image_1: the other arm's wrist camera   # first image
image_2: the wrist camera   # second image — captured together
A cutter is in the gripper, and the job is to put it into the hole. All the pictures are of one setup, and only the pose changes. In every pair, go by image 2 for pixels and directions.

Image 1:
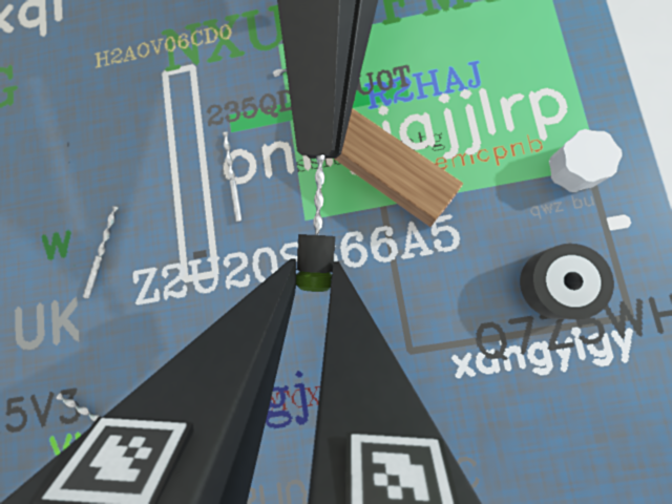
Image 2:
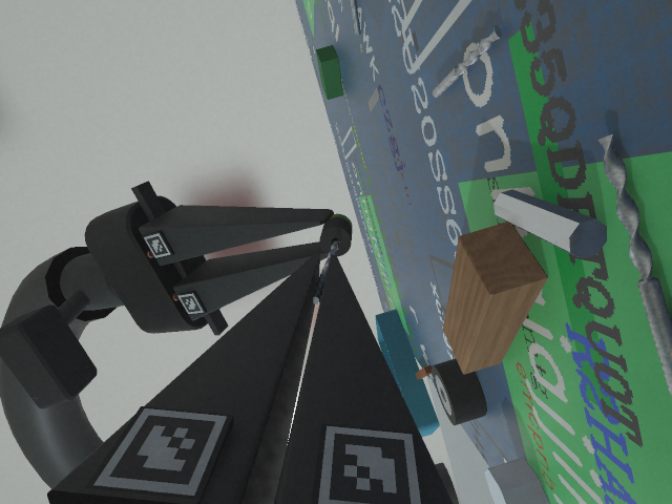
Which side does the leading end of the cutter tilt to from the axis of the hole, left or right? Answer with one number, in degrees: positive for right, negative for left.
4.5
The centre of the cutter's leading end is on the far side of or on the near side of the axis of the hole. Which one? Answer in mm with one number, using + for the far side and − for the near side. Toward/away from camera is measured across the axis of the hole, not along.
-1
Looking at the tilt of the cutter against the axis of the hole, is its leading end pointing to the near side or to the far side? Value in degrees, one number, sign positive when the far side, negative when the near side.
-2.2
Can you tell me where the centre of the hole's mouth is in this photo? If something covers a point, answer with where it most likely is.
[335, 242]
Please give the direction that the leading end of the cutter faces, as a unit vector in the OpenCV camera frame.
[0.15, -0.41, 0.90]

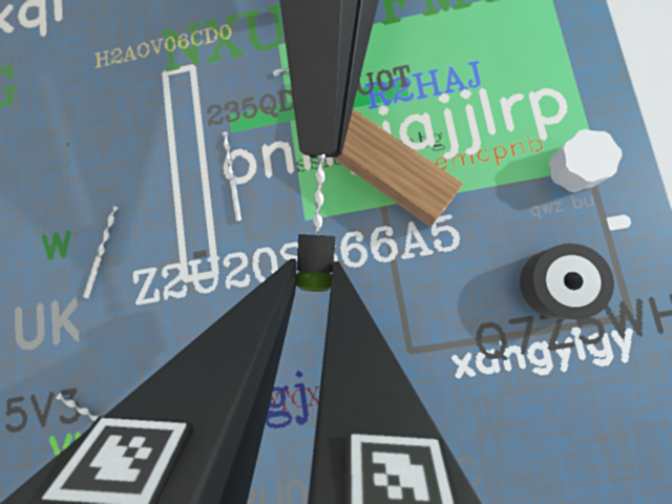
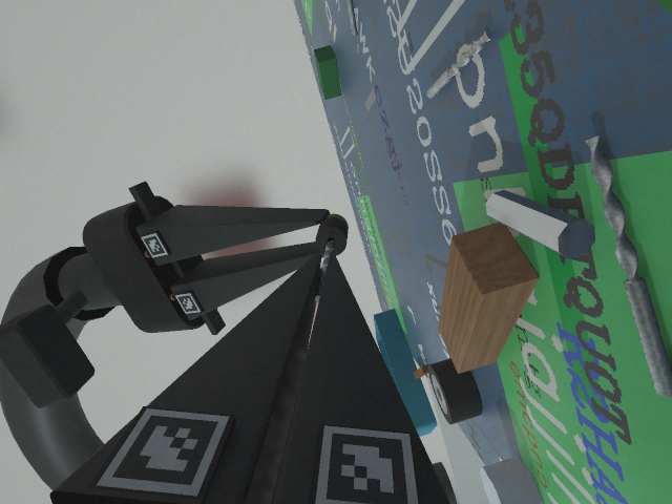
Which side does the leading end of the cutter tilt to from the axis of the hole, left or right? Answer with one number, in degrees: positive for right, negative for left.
0.0
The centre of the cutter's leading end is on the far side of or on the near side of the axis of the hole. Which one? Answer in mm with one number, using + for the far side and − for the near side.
0
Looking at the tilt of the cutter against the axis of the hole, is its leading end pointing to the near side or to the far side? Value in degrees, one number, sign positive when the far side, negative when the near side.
0.0
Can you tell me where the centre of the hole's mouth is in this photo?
[331, 241]
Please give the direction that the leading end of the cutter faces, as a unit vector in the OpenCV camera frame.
[0.07, -0.39, 0.92]
